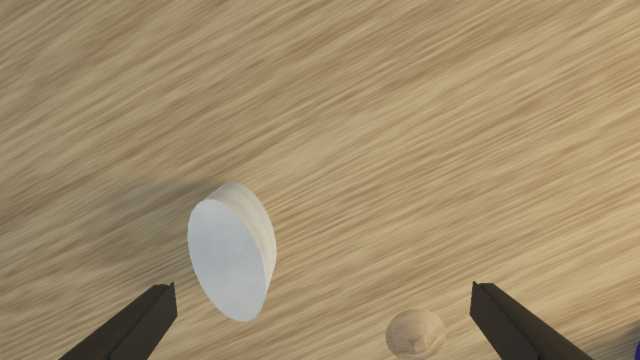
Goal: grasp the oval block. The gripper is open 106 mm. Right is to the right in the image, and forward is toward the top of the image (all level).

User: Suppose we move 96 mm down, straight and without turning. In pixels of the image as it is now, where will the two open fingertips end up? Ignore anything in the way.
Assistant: [241, 214] and [404, 213]

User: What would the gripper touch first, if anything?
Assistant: The oval block
